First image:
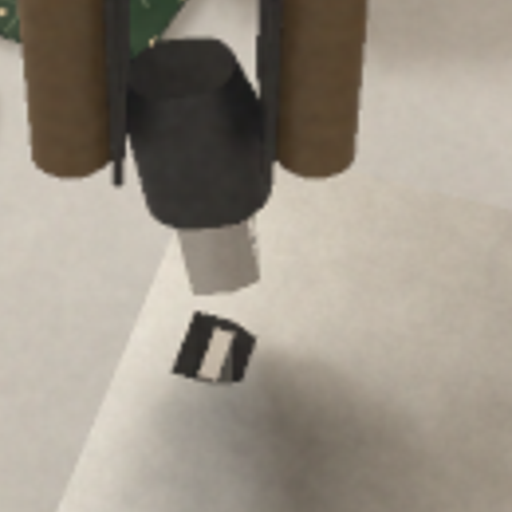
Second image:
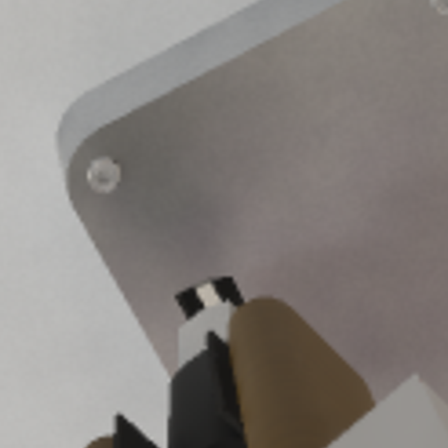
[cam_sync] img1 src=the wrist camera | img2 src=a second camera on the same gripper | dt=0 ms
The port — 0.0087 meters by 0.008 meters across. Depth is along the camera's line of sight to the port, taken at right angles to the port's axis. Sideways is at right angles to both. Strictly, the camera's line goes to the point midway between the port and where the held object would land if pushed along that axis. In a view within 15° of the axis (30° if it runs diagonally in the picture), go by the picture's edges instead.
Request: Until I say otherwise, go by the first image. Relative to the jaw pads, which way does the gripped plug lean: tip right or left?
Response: Right
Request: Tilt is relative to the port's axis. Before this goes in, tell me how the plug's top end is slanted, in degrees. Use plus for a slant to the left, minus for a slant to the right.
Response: +9°
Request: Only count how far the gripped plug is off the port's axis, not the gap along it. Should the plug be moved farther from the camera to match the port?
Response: No
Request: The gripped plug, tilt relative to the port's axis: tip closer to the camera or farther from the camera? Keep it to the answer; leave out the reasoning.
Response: Closer
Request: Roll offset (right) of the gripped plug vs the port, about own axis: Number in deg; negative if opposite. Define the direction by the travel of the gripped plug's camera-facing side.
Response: 18
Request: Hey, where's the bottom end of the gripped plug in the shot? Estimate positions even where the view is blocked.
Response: (226, 265)
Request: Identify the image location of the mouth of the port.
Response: (216, 350)
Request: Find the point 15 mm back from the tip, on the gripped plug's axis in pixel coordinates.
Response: (205, 171)
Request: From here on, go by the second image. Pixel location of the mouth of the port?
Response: (213, 306)
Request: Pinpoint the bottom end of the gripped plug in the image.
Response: (221, 330)
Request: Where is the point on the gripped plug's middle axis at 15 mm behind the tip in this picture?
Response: (224, 398)
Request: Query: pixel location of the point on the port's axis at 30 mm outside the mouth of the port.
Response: (264, 430)
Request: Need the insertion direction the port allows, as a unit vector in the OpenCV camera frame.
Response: [-0.15, -0.56, 0.82]
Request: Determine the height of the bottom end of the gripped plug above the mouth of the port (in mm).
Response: 12.0
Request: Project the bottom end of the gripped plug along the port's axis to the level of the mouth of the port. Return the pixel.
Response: (203, 285)
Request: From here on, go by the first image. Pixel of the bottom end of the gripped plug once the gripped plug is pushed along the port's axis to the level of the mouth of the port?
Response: (226, 324)
